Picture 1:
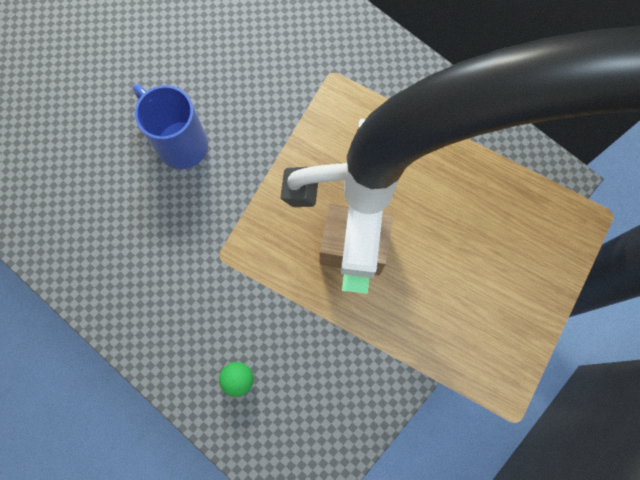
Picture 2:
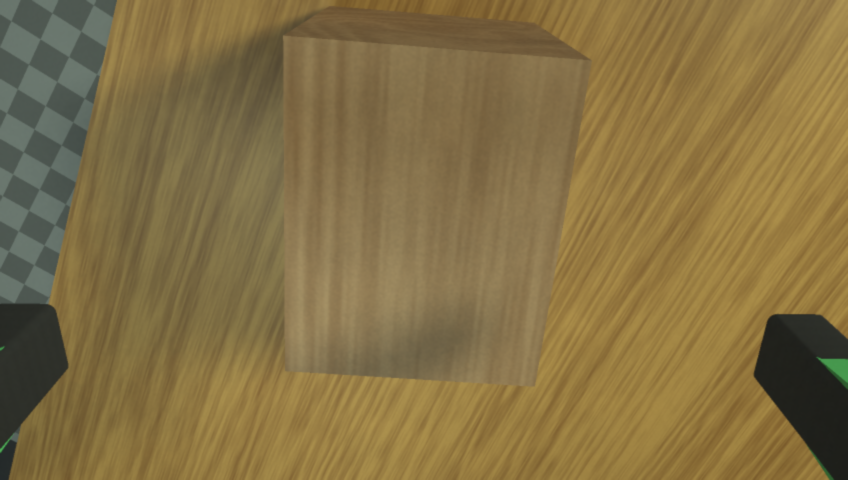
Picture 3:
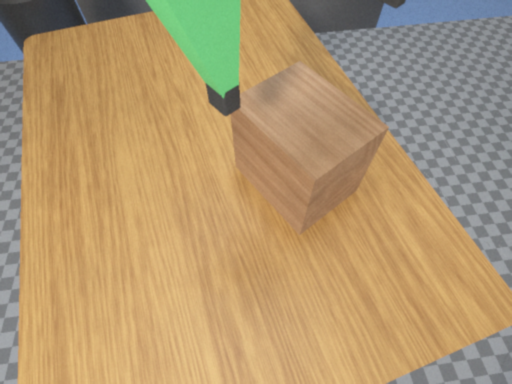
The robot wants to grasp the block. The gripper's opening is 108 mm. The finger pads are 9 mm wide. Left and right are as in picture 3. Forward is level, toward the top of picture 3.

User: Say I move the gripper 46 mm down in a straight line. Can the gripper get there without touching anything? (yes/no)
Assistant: yes
